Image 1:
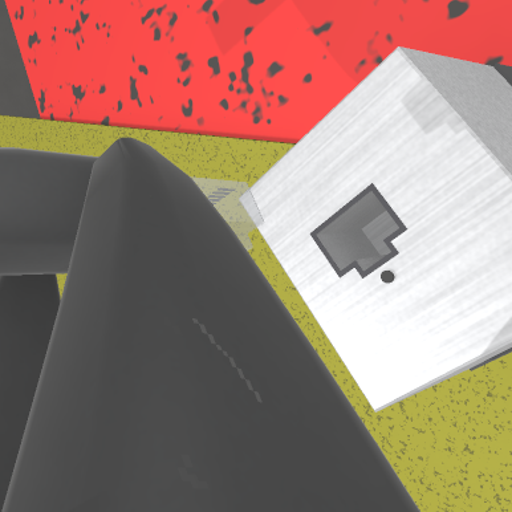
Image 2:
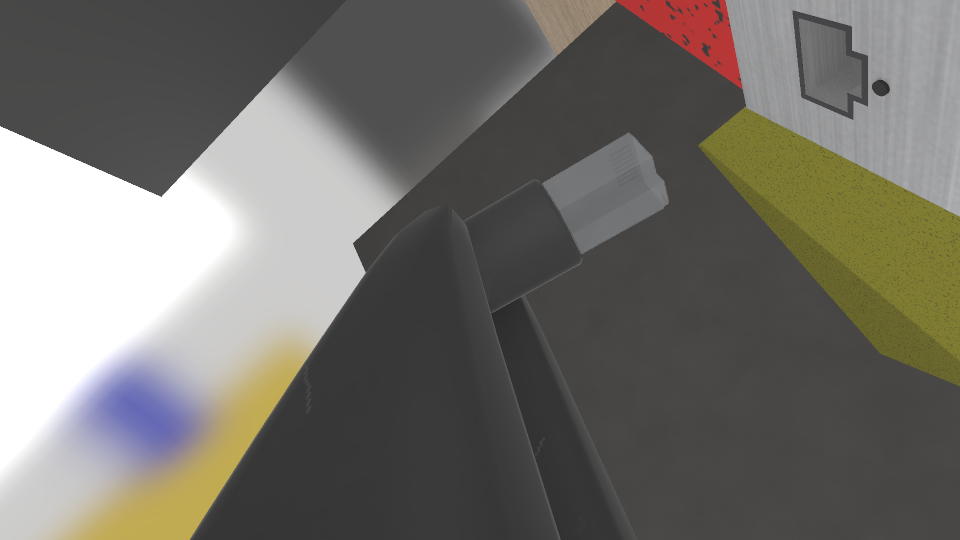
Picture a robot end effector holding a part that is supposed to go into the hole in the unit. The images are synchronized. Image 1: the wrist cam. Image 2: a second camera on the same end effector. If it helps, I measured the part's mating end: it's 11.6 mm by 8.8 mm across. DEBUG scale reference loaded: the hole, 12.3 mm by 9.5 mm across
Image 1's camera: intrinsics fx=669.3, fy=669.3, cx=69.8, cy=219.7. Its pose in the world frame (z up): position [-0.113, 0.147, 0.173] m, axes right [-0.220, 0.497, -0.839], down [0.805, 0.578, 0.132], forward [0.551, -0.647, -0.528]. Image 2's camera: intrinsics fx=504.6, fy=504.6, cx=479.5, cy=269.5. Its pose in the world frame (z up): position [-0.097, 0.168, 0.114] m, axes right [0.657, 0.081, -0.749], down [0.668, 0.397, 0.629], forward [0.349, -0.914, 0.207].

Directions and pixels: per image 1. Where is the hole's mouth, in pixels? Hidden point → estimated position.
(355, 231)
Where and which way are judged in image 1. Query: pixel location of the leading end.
(227, 221)
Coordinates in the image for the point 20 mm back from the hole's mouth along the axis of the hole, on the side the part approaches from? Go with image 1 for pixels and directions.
(283, 241)
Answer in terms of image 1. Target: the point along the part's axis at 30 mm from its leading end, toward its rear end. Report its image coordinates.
(68, 215)
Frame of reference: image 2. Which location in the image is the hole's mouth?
(823, 66)
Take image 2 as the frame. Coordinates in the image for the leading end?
(648, 170)
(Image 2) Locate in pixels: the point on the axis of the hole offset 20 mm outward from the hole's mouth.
(691, 155)
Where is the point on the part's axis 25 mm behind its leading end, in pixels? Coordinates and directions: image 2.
(505, 252)
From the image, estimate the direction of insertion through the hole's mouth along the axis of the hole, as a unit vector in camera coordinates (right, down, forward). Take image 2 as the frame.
[0.82, -0.56, -0.13]
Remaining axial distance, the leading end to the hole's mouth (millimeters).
24 mm
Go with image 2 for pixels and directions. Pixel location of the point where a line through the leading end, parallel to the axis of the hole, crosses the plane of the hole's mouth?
(790, 74)
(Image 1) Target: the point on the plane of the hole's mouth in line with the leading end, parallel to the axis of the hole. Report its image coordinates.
(317, 213)
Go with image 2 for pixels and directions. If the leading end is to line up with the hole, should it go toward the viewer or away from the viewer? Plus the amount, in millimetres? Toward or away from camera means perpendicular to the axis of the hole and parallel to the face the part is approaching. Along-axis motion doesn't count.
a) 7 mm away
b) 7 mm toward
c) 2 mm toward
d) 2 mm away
b
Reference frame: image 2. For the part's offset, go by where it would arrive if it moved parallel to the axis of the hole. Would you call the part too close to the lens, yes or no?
No
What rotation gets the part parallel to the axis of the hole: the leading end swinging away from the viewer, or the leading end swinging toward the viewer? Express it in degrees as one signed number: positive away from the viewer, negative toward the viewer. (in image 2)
1
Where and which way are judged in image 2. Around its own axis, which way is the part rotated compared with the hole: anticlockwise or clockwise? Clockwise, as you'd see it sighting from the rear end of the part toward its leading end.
clockwise
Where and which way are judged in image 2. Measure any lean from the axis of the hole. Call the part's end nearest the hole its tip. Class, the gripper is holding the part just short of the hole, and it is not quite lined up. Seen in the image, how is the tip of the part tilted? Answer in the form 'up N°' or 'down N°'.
down 5°
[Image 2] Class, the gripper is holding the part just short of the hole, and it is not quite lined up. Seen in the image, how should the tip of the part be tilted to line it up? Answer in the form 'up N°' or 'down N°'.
up 5°
